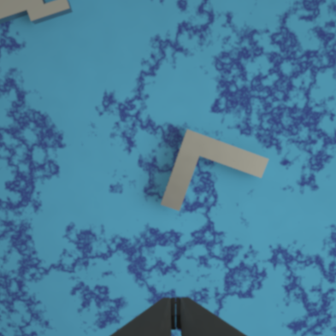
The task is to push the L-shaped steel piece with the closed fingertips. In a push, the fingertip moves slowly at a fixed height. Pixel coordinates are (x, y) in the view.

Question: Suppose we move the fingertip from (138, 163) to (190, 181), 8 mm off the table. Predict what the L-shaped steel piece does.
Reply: It slides, and turns counterclockwise by about 25° (seen from above).
